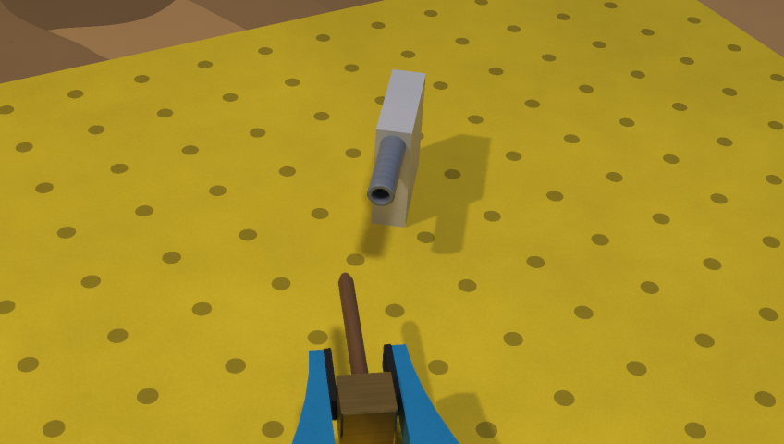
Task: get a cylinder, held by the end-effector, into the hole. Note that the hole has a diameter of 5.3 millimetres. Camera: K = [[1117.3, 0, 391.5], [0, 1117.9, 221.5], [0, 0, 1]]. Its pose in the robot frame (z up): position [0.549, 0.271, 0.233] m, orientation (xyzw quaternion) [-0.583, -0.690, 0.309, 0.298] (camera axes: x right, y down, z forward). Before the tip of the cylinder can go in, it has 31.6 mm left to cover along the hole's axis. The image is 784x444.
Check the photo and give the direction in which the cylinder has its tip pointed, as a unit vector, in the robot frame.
[-0.96, -0.28, 0.01]

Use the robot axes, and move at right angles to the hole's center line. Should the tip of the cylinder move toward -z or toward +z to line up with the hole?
+z

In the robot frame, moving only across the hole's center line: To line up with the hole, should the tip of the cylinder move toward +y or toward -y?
+y

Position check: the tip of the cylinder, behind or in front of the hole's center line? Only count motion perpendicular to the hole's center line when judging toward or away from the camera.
behind

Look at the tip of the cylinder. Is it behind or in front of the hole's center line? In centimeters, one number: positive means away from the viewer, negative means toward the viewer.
0.5

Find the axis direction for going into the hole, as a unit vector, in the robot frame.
[-1.00, 0.00, 0.00]

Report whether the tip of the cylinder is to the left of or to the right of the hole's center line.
left

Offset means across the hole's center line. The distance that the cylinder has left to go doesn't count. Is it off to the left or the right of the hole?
left

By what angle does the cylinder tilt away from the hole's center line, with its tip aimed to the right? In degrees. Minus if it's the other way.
-16

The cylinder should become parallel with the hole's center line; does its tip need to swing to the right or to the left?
right
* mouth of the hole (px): (380, 196)
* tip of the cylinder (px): (344, 275)
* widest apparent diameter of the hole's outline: 18 px
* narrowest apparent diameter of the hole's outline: 14 px
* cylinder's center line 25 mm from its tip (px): (355, 341)
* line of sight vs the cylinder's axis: 43°
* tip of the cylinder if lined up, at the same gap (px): (362, 266)
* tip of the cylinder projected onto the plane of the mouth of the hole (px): (363, 205)
